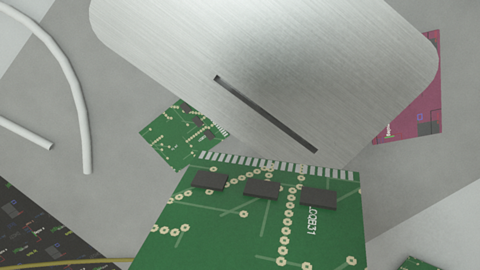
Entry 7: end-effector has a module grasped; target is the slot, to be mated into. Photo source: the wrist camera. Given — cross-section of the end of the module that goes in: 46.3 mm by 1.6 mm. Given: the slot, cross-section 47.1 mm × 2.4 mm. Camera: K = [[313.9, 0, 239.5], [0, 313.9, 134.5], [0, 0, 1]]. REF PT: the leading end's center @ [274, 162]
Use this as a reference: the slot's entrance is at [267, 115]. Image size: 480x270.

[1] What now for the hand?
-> Swing the module's rear end 8.8° right and 11.3° closer to the camera, pivoting on its leading end. Twist it 35.5° clockwise, as seen from its rear end. Shift the module 2.7 mm left and 3.8 mm closer to the camera. Then slide it straight in.
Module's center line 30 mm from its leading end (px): [251, 250]
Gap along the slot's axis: 28.4 mm
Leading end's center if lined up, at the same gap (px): [265, 149]
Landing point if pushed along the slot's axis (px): [274, 125]
